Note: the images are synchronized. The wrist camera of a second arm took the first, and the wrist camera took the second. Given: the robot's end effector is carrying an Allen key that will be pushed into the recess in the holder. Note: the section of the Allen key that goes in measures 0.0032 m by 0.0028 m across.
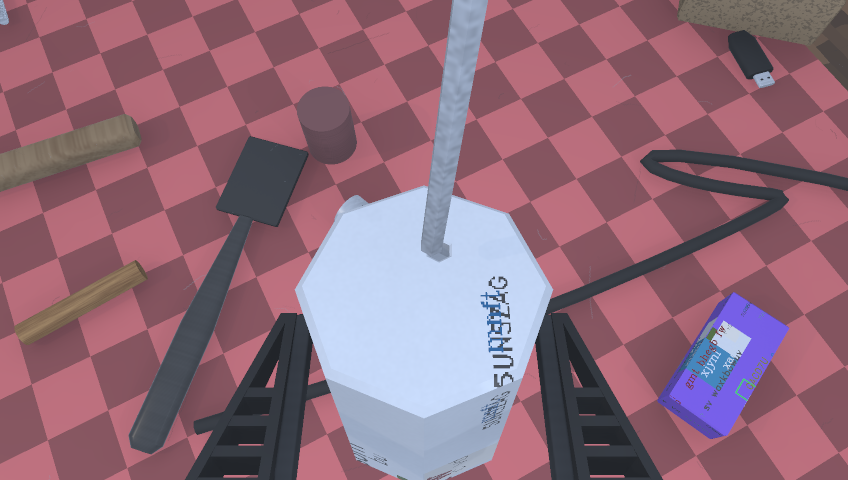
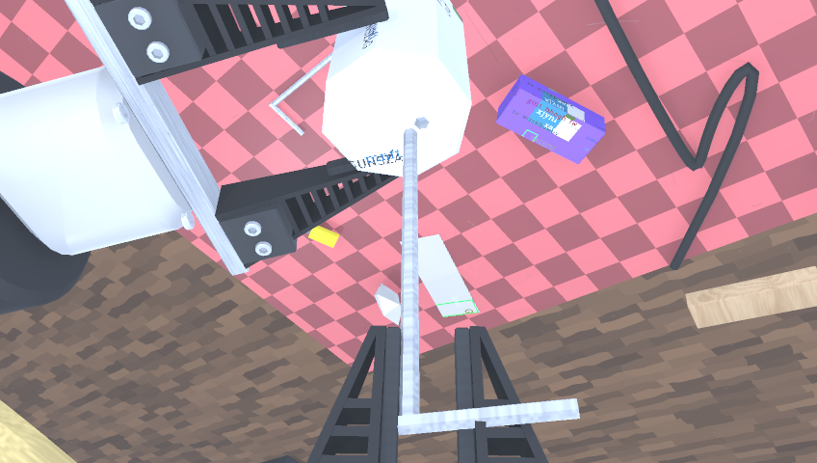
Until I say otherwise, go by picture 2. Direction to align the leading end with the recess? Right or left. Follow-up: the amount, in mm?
3 mm right

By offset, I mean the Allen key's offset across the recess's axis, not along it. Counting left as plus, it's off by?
3 mm

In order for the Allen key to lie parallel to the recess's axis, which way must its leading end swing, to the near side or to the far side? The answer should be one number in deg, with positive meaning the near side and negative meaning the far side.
-4

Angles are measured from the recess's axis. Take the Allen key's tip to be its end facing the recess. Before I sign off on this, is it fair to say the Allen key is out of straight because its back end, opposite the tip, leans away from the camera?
Yes

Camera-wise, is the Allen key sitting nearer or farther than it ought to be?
nearer

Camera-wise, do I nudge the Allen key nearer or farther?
farther
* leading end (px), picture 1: x=431, y=246
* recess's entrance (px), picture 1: x=439, y=249
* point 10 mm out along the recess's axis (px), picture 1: x=440, y=211
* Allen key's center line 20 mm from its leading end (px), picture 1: x=445, y=154
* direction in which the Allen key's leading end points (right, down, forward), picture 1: [-0.07, 0.52, 0.85]
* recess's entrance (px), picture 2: x=421, y=123
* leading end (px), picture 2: x=410, y=132
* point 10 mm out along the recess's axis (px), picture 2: x=421, y=148
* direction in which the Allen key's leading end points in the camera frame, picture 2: [0.00, -0.73, 0.69]
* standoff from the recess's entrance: 5 mm
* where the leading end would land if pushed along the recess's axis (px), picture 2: x=410, y=121
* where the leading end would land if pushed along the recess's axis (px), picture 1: x=430, y=264

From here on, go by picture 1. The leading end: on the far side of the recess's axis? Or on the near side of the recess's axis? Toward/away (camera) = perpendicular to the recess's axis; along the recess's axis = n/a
near side
